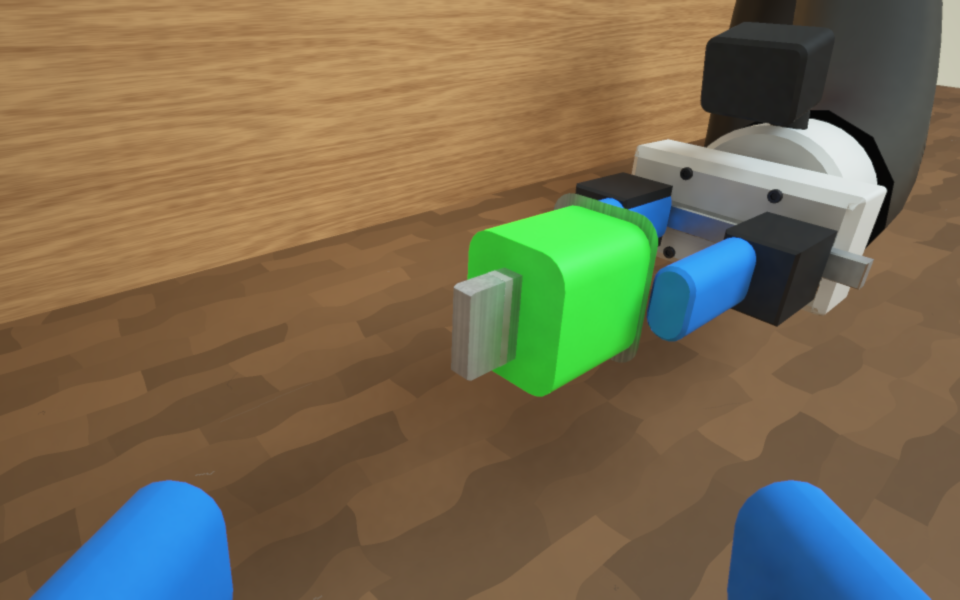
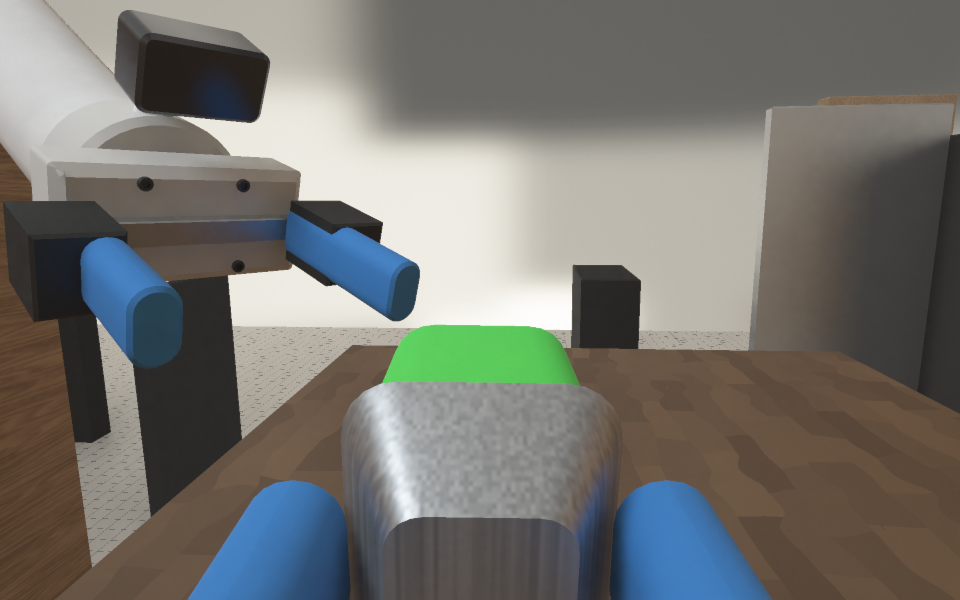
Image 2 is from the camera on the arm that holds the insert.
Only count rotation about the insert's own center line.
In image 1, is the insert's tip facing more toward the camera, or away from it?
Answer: Toward
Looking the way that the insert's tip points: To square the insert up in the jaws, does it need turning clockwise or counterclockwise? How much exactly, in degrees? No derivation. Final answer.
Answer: 1° counterclockwise
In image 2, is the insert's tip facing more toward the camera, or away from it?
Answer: Away
